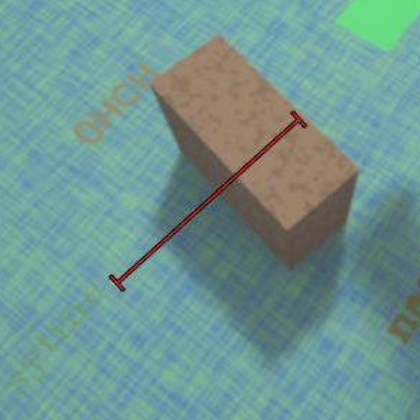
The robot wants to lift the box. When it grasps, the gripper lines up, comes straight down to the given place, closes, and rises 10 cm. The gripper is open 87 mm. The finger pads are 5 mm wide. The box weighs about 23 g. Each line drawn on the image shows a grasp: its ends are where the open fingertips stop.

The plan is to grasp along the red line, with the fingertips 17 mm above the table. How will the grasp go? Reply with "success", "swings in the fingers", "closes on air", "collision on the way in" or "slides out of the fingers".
success
